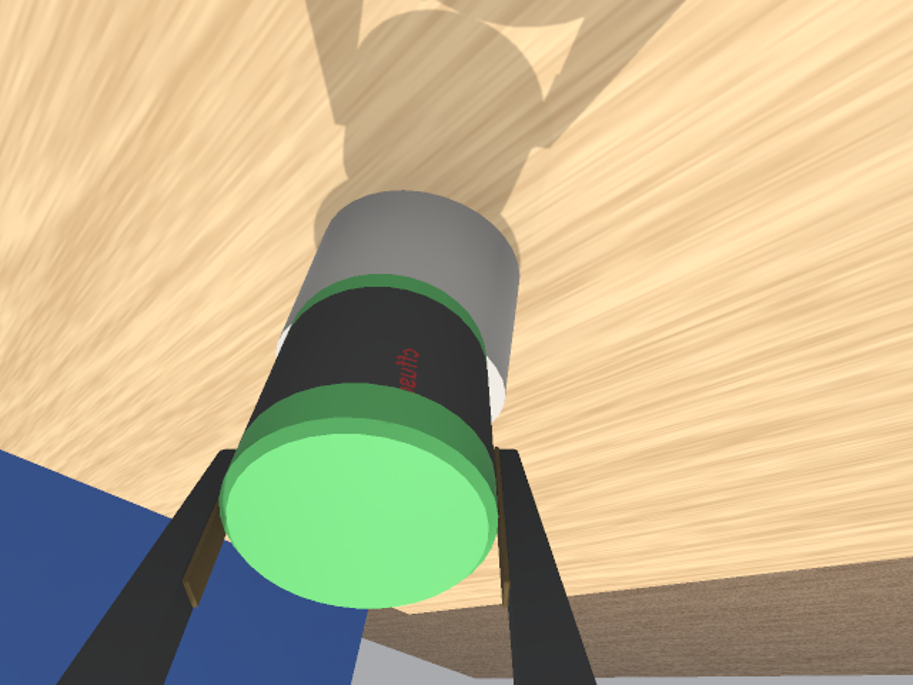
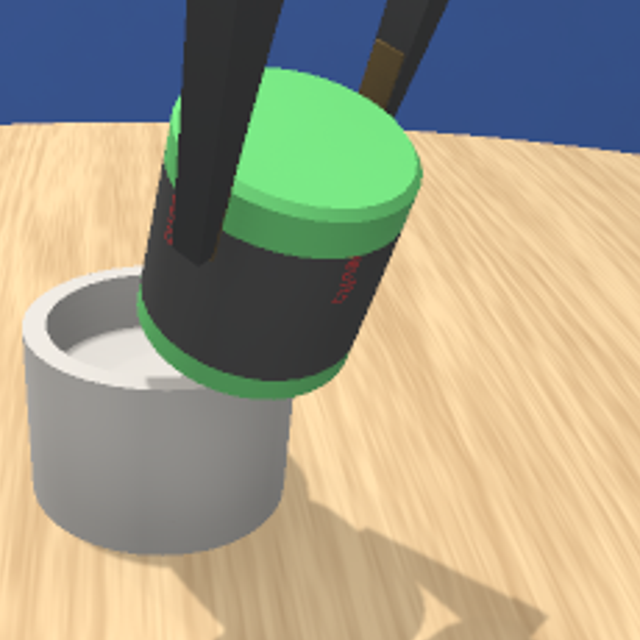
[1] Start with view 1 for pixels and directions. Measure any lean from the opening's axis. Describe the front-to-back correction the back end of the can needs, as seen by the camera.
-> Leaning away from the camera
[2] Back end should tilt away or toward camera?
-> away
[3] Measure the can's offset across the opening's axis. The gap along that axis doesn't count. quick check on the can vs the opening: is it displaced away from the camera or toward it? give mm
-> toward the camera, 34.3 mm
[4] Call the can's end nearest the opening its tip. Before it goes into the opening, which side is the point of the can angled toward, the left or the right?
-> It's angled toward the left.
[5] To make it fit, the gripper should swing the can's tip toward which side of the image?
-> Right
